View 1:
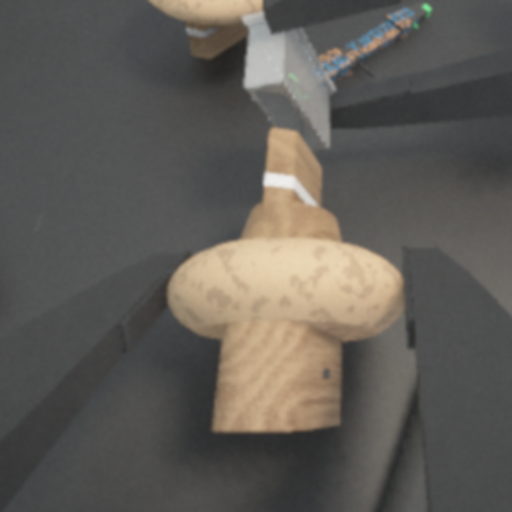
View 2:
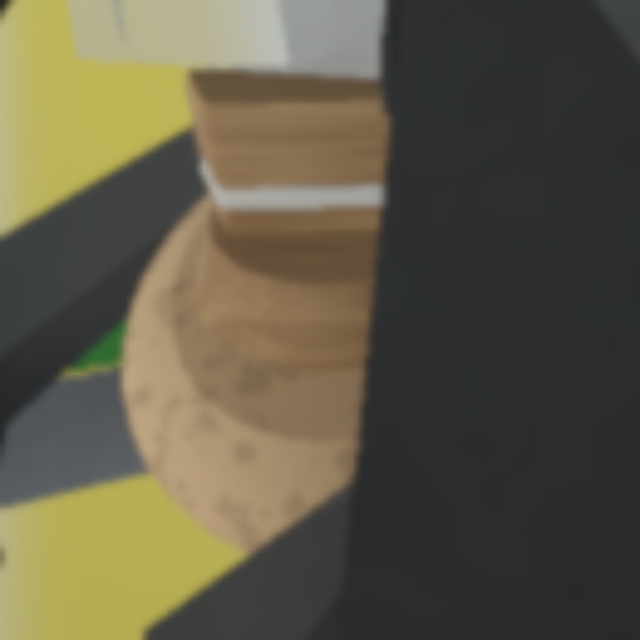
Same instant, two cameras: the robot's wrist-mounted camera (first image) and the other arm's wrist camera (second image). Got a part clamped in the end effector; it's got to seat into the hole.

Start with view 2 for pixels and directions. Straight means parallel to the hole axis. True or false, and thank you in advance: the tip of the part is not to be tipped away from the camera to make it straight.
False

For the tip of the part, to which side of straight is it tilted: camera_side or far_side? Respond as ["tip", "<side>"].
["tip", "camera_side"]

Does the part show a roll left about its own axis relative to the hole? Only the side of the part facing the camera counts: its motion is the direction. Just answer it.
No

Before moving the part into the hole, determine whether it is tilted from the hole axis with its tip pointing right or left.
Left

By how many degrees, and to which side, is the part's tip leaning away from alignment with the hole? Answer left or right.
4 degrees, left

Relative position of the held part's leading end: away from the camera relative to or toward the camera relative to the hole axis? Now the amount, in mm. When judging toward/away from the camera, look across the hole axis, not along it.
Toward, 2.1 mm

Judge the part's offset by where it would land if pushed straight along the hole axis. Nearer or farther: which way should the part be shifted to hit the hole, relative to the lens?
Farther

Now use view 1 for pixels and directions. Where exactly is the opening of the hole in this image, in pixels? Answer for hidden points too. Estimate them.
[290, 122]

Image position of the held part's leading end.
[299, 151]

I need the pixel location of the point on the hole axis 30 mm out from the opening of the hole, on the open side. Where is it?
[286, 226]

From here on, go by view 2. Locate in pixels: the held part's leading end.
[311, 83]

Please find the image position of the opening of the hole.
[245, 40]

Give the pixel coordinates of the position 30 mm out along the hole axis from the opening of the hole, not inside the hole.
[266, 241]

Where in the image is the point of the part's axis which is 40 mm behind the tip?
[355, 324]

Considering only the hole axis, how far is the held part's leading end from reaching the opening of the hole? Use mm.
5.4 mm

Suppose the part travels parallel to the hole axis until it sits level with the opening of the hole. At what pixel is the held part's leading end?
[307, 44]

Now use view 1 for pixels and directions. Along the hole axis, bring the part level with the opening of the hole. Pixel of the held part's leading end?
[300, 135]
